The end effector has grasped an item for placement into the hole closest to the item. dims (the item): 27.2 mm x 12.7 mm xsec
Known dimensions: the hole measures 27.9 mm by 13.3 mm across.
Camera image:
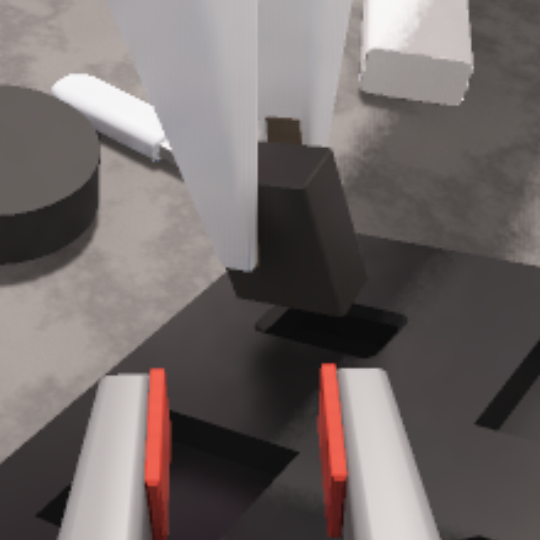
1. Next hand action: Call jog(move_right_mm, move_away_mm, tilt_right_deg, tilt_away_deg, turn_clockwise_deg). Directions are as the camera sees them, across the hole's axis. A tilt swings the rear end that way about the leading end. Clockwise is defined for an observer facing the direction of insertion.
jog(4.8, -3.2, 7, 9, 4)
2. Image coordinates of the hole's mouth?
(329, 323)
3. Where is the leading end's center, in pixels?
(301, 288)
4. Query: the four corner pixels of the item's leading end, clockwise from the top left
(263, 262), (367, 279), (342, 317), (238, 297)
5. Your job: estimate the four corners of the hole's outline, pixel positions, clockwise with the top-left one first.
(260, 326), (294, 295), (401, 319), (369, 353)
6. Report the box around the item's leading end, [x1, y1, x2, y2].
[238, 262, 367, 317]
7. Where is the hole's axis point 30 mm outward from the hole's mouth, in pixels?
(310, 200)
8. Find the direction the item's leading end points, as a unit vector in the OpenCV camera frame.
[0.28, 0.67, 0.68]
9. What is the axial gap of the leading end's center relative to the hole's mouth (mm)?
7.8 mm
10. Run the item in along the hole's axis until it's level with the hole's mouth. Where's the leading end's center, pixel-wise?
(306, 318)
